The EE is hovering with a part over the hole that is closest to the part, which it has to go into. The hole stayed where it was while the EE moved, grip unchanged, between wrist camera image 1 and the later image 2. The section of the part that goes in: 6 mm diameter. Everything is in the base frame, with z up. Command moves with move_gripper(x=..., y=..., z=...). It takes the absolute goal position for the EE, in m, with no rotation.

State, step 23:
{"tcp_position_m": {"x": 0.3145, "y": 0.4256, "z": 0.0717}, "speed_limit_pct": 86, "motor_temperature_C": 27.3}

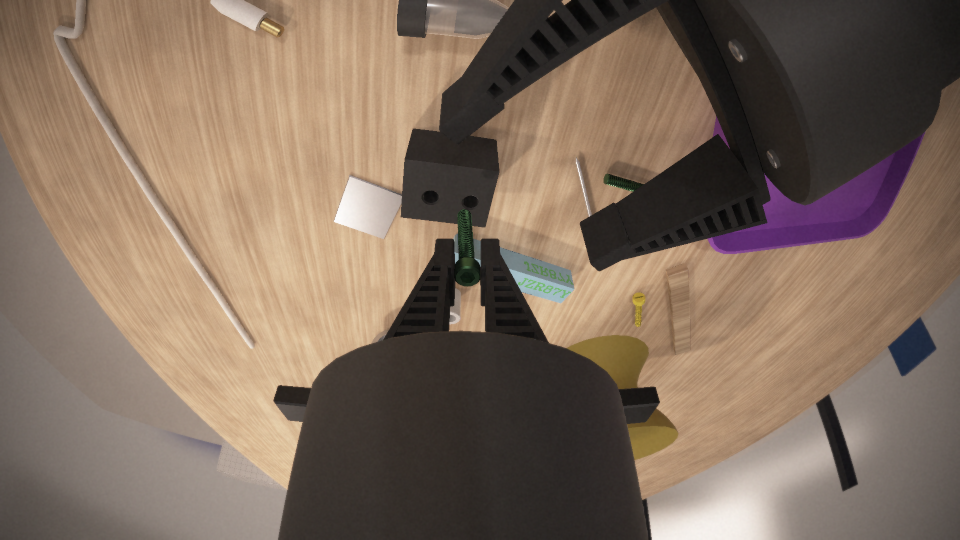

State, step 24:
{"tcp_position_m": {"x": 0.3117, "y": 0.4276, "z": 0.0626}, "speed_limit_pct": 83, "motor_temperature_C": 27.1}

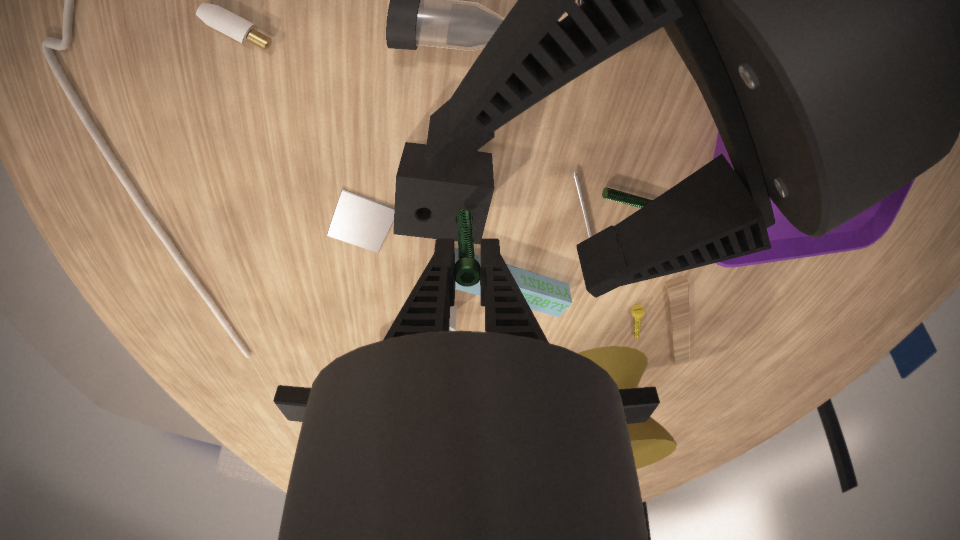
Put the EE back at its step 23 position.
move_gripper(x=0.3145, y=0.4256, z=0.0717)

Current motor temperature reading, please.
27.1 C
